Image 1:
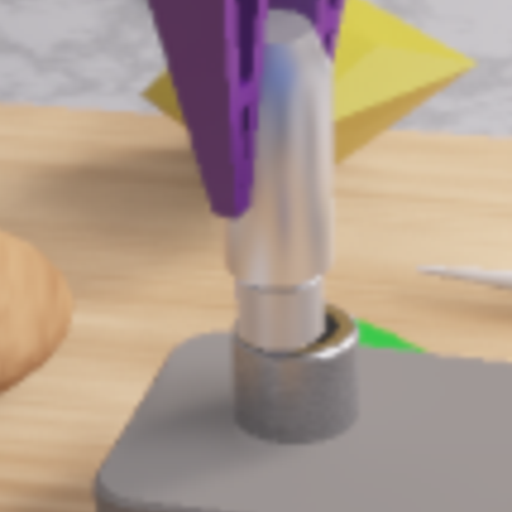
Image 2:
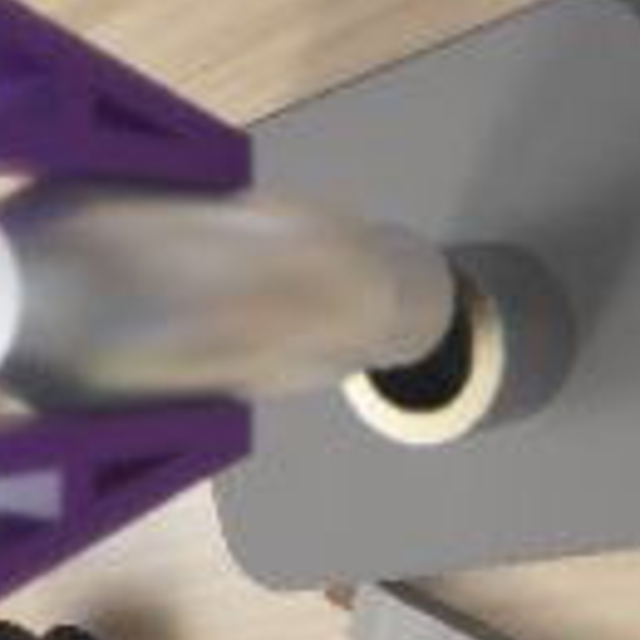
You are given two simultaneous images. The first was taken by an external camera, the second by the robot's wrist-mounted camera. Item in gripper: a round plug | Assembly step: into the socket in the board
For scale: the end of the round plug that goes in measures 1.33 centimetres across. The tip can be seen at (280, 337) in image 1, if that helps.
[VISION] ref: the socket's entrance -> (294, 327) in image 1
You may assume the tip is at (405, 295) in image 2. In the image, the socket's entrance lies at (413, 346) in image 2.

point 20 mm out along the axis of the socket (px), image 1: (291, 209)
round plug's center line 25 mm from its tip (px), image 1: (277, 193)
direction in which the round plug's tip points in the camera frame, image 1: [0.06, 0.85, 0.52]
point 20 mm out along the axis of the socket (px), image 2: (289, 369)
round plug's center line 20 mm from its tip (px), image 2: (273, 295)
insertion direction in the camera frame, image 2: [0.63, -0.07, 0.78]
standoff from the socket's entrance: 1 mm
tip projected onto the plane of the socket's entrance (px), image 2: (409, 294)
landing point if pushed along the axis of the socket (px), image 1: (280, 341)
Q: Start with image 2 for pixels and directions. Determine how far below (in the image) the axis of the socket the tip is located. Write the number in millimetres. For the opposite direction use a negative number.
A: -5
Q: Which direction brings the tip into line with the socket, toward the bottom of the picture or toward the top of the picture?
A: down
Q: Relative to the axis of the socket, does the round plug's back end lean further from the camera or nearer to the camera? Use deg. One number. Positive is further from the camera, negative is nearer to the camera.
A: 1.5
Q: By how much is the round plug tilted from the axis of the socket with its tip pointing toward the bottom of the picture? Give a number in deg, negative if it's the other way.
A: 4.0
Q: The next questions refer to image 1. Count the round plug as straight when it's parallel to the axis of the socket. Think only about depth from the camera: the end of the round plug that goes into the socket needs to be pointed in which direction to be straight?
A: Toward the camera
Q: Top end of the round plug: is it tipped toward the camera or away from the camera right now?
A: toward
